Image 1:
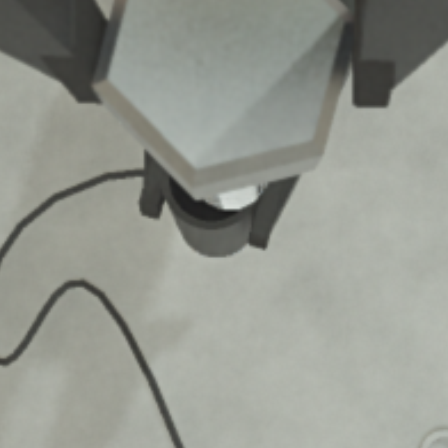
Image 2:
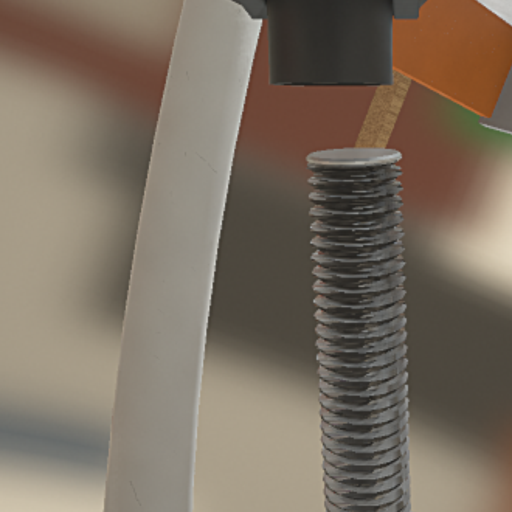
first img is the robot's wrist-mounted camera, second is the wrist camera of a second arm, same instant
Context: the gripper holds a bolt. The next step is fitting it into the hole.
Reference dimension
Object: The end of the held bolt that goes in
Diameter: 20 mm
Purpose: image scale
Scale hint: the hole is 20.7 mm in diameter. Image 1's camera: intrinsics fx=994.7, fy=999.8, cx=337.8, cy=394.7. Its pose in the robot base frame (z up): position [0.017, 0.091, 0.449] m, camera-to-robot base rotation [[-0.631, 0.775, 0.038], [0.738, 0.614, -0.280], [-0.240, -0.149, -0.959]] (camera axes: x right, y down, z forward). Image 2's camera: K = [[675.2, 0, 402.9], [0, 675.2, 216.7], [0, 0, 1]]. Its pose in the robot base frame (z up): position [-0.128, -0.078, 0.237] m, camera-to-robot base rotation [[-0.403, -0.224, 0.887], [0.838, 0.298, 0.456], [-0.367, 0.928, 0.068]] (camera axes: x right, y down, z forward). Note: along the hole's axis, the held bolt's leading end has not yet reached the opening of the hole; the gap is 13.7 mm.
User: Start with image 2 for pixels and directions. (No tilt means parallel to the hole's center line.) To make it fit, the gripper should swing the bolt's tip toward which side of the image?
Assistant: Right

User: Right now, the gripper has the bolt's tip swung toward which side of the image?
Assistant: Left

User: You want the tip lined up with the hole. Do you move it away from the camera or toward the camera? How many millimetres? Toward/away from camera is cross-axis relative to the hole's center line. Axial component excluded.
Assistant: Away, 2 mm

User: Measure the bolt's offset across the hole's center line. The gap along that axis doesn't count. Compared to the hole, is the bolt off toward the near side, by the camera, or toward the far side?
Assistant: Toward the near side, 2 mm.

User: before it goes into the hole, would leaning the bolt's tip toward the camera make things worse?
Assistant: yes

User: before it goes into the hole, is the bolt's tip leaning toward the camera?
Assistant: yes

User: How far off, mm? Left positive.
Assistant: -4 mm

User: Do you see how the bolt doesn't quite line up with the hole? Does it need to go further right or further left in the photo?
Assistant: It needs to go further left.
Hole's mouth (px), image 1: (210, 179)
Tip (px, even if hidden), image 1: (228, 168)
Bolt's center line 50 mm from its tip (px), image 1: (228, 130)
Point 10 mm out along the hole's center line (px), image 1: (209, 172)
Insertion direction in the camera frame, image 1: [-0.10, -0.03, 0.99]
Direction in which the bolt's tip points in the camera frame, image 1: [-0.11, -0.08, 0.99]
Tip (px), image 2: (353, 153)
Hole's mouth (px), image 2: (331, 84)
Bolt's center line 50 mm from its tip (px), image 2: (362, 380)
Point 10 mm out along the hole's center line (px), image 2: (332, 134)
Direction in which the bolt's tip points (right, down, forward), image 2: [-0.02, -0.98, -0.21]
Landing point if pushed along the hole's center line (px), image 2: (353, 84)
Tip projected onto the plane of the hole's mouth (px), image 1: (229, 178)
